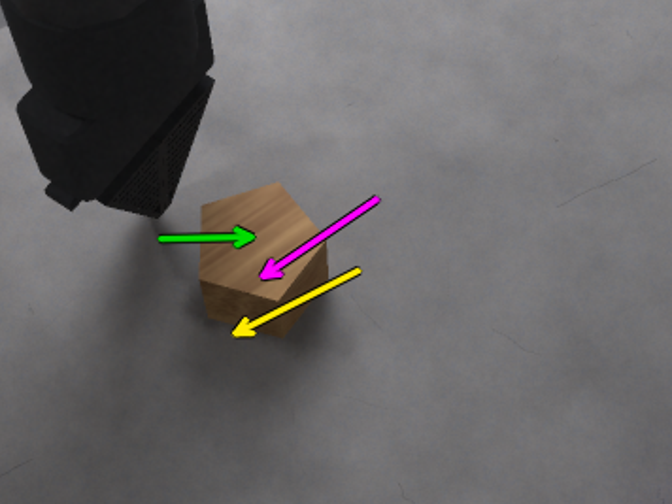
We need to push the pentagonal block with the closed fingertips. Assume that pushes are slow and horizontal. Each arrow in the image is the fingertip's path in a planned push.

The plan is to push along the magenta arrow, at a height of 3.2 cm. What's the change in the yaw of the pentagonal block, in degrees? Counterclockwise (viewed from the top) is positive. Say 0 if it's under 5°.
-35
